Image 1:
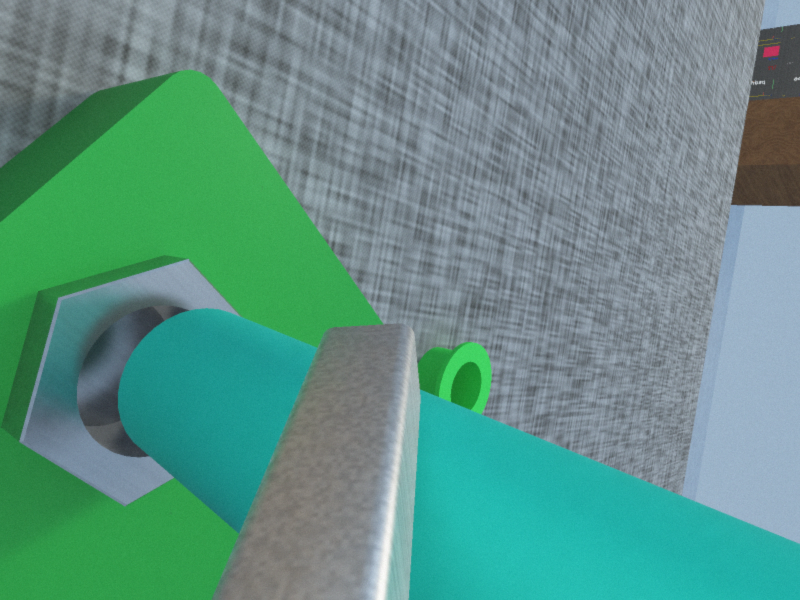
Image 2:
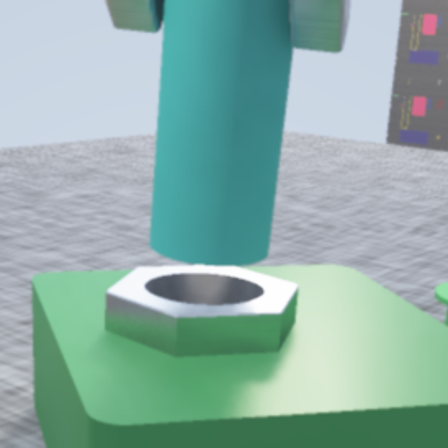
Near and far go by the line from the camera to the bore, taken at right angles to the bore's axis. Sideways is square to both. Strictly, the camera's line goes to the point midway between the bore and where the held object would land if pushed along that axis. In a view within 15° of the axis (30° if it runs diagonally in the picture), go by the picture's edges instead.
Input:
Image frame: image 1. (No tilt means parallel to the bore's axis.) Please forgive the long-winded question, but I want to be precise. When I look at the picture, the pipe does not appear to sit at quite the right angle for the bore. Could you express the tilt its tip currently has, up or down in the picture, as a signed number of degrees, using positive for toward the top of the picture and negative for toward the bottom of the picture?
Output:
+5°
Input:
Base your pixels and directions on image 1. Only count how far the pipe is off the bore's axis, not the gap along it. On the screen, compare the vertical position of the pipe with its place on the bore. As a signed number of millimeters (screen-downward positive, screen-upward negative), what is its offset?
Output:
-2.1 mm
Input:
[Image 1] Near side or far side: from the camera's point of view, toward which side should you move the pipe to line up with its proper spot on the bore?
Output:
Near side
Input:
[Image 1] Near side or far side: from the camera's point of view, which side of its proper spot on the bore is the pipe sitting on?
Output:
Far side
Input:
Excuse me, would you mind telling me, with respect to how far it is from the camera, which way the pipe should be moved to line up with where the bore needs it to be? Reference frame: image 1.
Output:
Nearer the camera
